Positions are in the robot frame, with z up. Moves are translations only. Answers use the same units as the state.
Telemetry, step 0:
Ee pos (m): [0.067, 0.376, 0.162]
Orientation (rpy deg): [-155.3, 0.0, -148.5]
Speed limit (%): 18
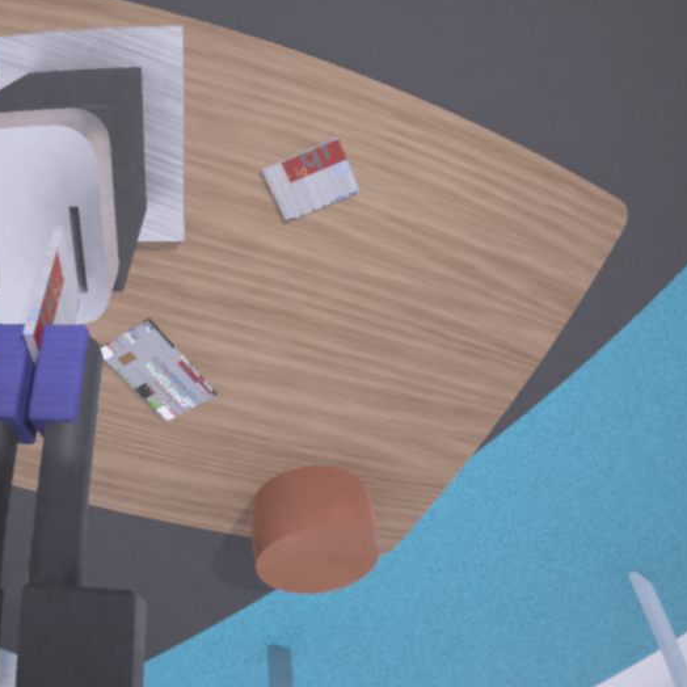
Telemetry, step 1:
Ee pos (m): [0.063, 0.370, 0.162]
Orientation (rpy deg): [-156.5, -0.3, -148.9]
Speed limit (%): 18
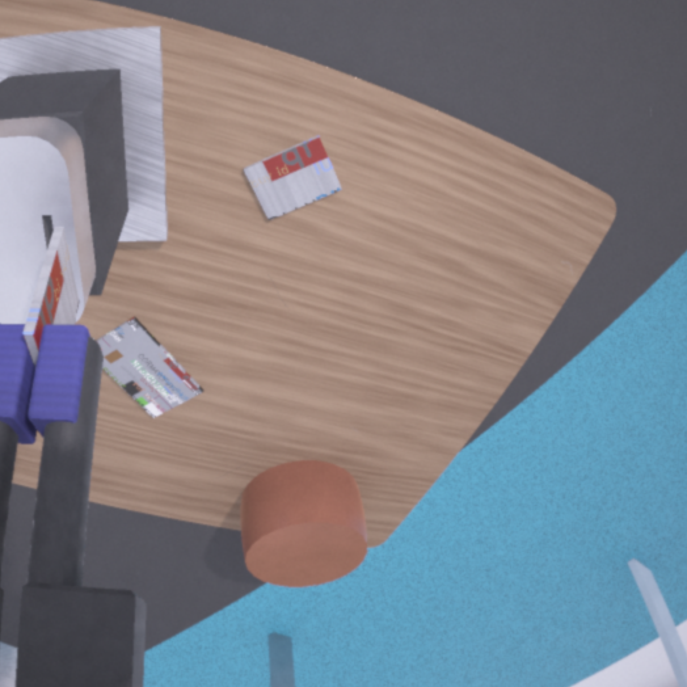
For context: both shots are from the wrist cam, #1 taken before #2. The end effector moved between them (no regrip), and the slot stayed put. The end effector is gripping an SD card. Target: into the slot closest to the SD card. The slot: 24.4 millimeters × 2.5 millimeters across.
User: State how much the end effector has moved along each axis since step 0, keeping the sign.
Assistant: [-0.004, -0.006, 0.000]

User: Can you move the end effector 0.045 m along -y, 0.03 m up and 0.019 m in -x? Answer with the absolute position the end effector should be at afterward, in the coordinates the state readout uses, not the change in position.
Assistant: [0.044, 0.325, 0.192]
